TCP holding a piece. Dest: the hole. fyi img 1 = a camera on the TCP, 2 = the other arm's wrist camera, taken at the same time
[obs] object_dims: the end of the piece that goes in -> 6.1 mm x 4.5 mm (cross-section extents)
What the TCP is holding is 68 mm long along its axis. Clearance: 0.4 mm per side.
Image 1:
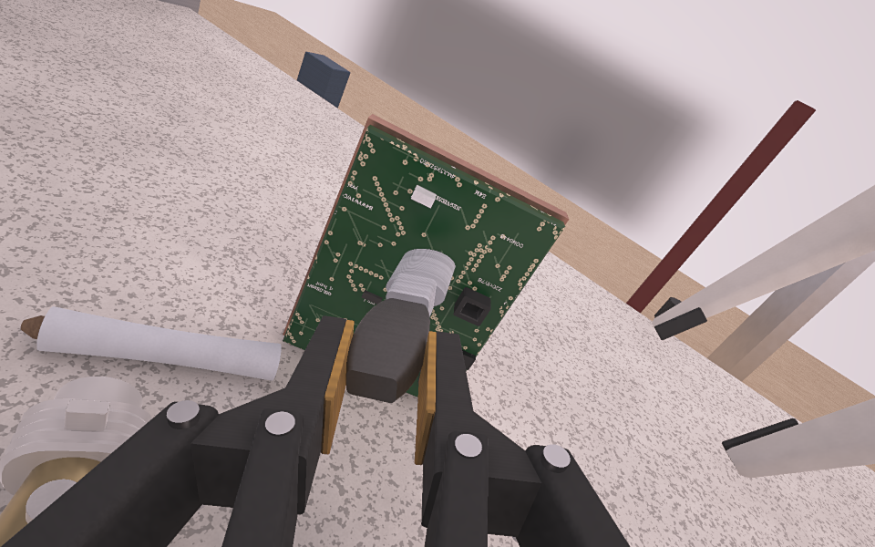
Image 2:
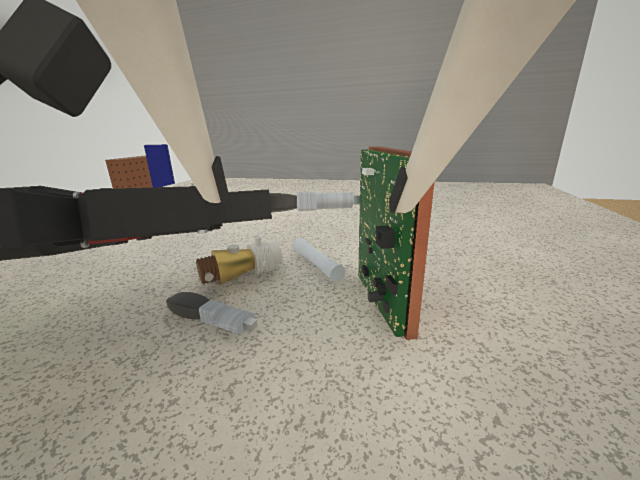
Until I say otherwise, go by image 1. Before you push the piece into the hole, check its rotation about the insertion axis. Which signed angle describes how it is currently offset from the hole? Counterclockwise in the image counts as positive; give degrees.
+19.2°
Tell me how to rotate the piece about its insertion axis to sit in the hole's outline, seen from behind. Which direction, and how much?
Clockwise, 19.2 degrees
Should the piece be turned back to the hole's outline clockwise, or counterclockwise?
clockwise
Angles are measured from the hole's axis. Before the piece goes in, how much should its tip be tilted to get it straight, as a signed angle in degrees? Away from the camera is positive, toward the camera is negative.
-2.5°
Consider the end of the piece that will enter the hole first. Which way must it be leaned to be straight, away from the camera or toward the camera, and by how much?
Toward the camera, 2.5°
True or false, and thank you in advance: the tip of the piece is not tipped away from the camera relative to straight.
False
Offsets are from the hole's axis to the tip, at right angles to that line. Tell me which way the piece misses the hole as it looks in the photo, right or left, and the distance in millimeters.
Left, 16 millimeters
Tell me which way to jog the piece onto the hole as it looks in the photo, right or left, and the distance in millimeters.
Right, 16 millimeters
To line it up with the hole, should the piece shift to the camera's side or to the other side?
the other side
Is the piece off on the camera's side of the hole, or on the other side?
the camera's side
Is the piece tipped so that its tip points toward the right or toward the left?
Its tip points toward the right.
